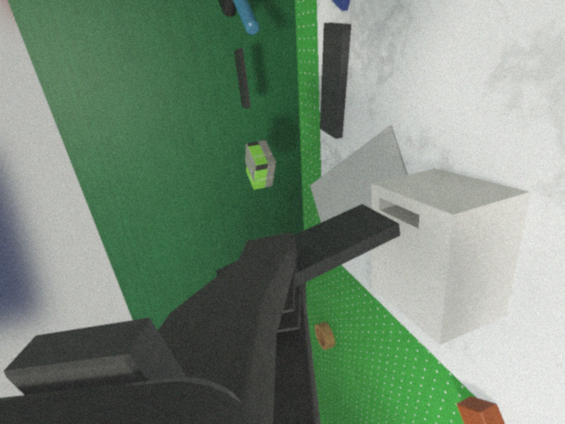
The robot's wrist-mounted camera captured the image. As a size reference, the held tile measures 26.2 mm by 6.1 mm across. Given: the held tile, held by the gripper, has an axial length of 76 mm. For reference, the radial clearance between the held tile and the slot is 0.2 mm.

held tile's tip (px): (380, 218)
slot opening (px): (397, 212)
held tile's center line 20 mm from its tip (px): (342, 236)
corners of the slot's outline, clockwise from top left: (379, 197), (419, 214), (418, 229), (379, 209)
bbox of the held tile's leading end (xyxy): [362, 203, 400, 235]
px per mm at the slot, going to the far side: 1.4
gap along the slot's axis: 8 mm
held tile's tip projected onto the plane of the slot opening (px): (394, 214)

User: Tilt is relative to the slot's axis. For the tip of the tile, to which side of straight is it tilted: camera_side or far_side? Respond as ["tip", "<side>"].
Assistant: ["tip", "camera_side"]

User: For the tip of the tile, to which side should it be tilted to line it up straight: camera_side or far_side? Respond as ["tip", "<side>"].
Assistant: ["tip", "far_side"]

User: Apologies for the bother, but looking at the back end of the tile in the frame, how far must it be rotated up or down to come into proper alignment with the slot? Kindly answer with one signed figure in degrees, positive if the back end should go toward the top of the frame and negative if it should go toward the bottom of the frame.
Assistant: +9°

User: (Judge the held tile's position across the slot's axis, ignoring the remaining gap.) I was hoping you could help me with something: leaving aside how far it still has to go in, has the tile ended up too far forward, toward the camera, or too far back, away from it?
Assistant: back

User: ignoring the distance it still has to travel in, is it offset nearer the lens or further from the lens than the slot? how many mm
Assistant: further from the lens, 2 mm

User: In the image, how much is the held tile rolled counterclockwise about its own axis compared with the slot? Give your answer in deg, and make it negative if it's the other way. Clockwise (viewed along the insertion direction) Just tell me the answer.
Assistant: -1
